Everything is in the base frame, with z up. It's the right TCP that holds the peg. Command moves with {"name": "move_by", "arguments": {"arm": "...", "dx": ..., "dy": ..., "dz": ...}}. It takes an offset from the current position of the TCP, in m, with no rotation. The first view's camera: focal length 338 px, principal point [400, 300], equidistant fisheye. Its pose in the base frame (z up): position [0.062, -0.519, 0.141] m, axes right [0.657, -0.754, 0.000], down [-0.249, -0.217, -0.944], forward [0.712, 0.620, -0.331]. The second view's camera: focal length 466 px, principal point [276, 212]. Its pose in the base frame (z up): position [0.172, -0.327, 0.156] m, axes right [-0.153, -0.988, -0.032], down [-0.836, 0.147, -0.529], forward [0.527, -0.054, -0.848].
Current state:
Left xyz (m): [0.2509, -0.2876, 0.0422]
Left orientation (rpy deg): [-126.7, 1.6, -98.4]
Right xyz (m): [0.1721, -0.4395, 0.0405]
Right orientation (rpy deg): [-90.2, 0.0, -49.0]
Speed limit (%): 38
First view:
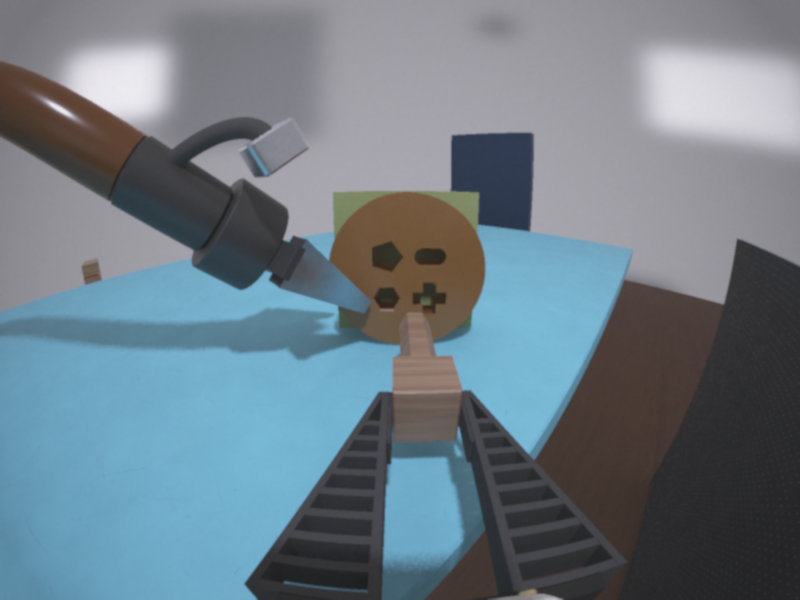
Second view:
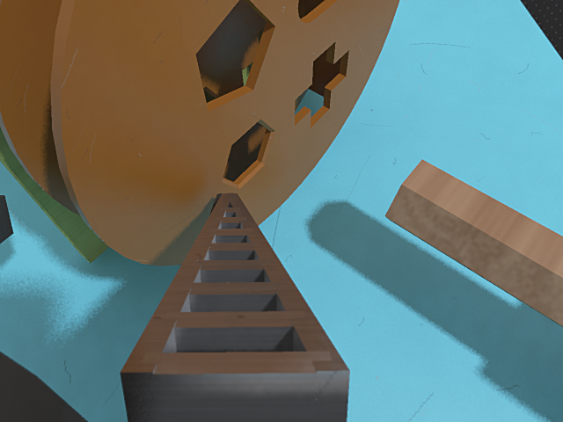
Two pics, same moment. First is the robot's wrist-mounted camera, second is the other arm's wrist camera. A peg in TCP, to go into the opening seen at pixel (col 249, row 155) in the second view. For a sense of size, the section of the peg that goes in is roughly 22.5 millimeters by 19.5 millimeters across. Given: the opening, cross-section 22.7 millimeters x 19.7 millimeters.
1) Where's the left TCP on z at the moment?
0.0422 m

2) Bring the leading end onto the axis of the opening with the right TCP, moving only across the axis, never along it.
{"name": "move_by", "arguments": {"arm": "right", "dx": -0.0145, "dy": 0.0162, "dz": 0.0056}}

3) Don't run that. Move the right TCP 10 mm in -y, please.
{"name": "move_by", "arguments": {"arm": "right", "dx": 0.0000, "dy": -0.0100, "dz": 0.0000}}
